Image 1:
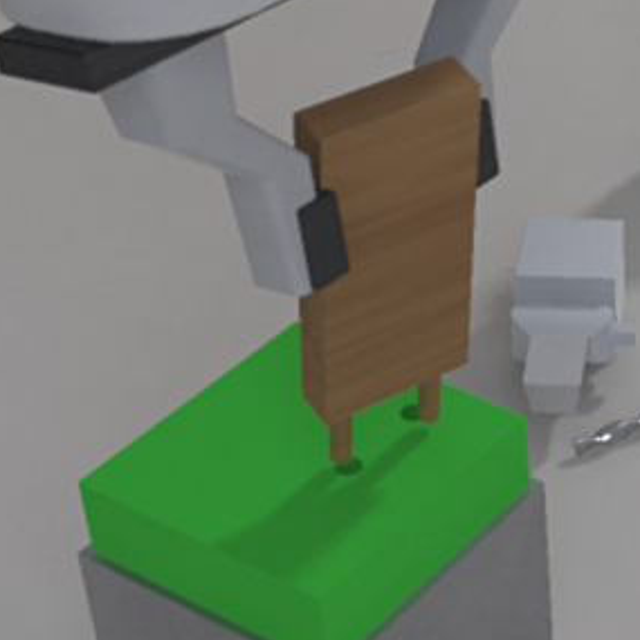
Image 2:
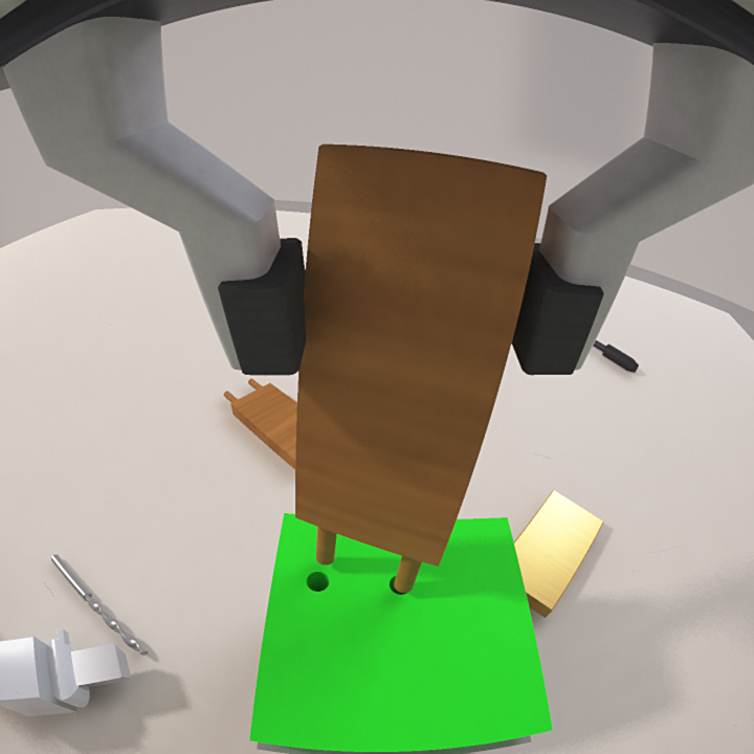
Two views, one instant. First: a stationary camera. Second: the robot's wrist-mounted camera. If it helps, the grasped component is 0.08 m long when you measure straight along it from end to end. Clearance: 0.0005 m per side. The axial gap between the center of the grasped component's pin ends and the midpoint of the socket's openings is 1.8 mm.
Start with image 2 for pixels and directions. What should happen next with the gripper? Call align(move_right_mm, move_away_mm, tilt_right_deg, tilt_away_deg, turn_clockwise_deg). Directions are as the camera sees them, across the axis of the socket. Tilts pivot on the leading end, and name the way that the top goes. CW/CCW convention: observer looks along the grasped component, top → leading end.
align(-0.8, -1.8, -4, -10, -20)
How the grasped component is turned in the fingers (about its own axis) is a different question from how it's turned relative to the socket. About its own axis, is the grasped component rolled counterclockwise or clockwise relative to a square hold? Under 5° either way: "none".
clockwise
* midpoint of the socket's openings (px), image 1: [381, 439]
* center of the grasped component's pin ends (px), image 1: [385, 437]
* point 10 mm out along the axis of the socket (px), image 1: [377, 396]
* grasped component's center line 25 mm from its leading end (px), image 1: [386, 341]
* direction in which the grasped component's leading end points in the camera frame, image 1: [-0.12, 0.72, 0.69]
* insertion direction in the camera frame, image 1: [-0.01, 0.82, 0.57]
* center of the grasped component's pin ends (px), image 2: [363, 573]
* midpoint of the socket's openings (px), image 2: [359, 583]
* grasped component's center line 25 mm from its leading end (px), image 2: [378, 493]
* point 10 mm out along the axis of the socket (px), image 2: [360, 564]
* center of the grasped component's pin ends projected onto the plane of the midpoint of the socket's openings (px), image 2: [363, 577]
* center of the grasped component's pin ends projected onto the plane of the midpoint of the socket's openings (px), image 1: [386, 444]
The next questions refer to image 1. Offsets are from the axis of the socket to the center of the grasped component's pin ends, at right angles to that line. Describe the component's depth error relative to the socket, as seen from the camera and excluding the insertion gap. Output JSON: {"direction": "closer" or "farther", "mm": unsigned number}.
{"direction": "closer", "mm": 1.8}
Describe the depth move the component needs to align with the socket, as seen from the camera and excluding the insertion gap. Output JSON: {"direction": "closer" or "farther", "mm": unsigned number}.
{"direction": "farther", "mm": 1.8}
